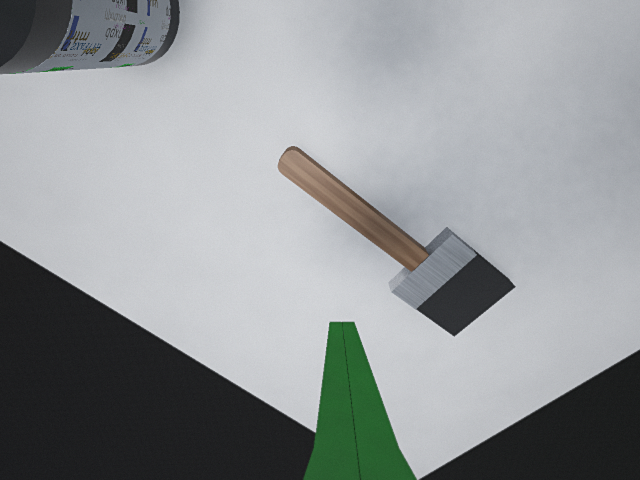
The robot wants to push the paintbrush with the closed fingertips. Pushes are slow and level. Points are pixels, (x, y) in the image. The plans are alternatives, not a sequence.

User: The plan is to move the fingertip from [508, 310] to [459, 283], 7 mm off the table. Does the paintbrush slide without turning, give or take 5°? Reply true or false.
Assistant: true

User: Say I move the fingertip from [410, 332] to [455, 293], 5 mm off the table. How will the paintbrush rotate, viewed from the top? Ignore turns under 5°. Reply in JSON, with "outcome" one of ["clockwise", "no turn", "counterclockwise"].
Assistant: {"outcome": "counterclockwise"}

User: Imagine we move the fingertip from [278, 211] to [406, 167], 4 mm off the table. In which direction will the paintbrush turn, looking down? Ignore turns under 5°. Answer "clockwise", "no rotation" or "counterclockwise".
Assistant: clockwise

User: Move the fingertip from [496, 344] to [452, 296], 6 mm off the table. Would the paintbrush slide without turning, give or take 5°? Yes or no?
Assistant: Yes

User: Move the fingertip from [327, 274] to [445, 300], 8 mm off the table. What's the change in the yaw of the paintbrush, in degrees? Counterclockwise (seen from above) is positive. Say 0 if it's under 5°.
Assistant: 23

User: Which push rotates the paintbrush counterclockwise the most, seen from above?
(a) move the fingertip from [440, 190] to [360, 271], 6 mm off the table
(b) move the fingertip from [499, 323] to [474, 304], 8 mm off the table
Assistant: (a)

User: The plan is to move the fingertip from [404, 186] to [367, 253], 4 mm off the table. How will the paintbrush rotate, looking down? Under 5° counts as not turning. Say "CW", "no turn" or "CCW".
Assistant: CCW

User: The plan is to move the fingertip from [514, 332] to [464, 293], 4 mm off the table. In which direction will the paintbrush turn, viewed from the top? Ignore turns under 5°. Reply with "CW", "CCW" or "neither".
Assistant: neither
